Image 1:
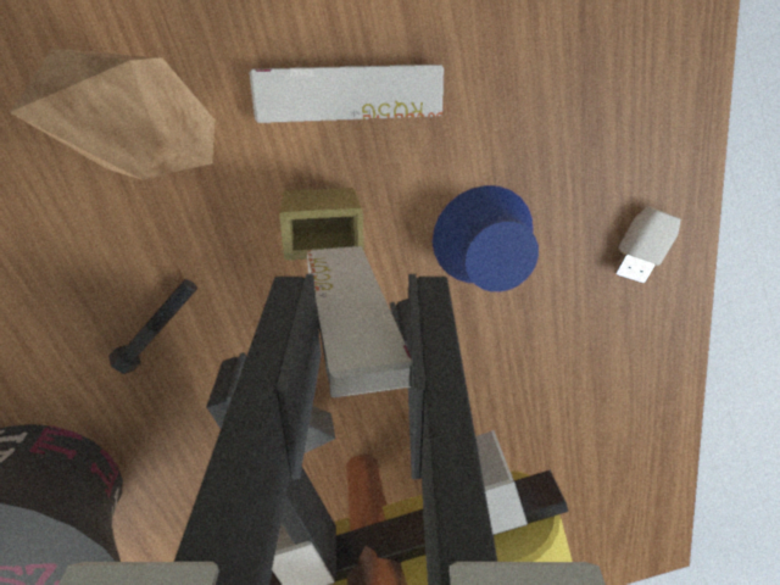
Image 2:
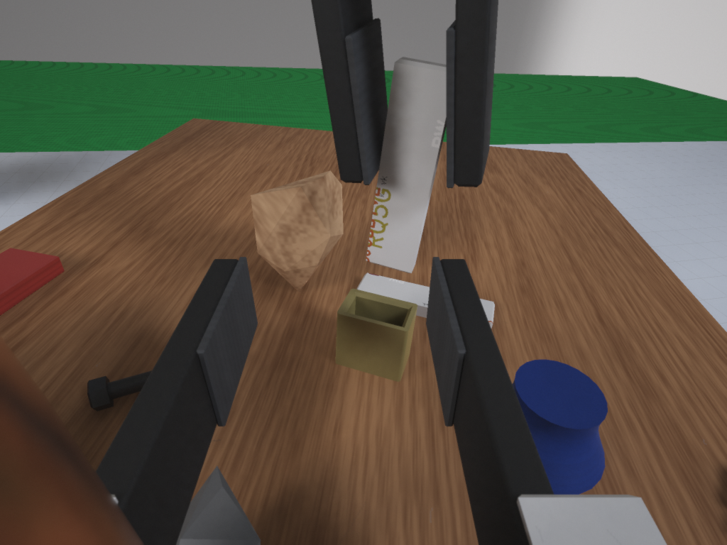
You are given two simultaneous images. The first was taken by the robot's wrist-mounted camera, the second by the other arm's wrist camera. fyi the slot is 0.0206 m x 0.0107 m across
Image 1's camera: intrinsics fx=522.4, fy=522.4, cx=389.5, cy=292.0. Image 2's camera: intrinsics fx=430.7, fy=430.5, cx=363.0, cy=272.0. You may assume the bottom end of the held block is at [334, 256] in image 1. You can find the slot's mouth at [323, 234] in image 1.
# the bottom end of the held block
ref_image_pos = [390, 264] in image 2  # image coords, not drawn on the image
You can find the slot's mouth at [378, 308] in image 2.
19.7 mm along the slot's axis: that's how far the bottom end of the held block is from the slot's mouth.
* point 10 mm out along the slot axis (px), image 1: [324, 245]
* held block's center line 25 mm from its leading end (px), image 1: [346, 294]
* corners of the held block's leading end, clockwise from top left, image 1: [310, 252], [357, 248], [358, 261], [311, 265]
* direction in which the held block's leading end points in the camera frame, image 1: [-0.21, -0.44, 0.88]
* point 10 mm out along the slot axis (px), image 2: [380, 286]
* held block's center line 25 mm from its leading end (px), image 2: [402, 196]
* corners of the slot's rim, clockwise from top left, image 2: [356, 293], [409, 306], [402, 324], [346, 310]
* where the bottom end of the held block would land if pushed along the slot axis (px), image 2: [385, 310]
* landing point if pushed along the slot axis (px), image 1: [331, 233]
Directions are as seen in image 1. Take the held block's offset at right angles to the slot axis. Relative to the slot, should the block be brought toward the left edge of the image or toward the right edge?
It should be brought toward the left edge.
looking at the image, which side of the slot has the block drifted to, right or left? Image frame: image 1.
right
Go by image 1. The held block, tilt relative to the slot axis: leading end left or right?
left
